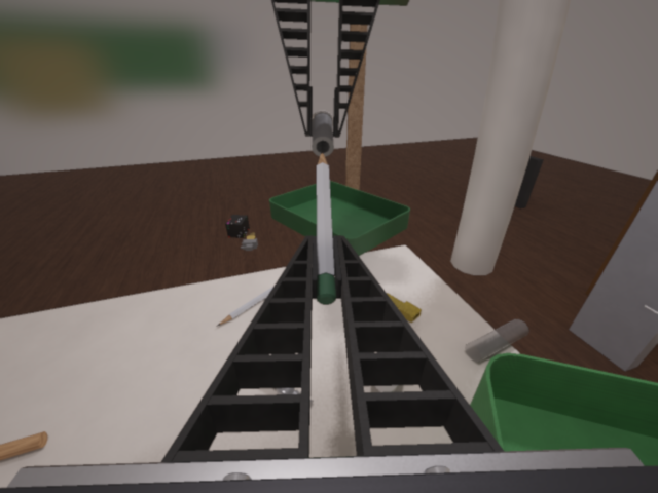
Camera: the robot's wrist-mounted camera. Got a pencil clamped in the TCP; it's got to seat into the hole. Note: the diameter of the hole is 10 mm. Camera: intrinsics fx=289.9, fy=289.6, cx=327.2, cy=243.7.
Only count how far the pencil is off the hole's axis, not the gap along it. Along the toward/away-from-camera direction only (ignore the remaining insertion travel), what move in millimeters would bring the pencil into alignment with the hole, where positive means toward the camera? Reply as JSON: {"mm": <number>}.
{"mm": -5.0}

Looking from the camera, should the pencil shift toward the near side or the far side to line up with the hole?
Far side

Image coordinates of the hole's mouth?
(322, 146)

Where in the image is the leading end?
(322, 151)

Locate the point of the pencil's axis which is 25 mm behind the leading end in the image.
(322, 173)

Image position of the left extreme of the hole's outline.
(315, 147)

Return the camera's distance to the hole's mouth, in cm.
21.8 cm

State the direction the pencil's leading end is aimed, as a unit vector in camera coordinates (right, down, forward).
[-0.03, -0.75, 0.67]

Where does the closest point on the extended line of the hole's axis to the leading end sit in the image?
(323, 158)

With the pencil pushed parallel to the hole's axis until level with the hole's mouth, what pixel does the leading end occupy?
(321, 140)
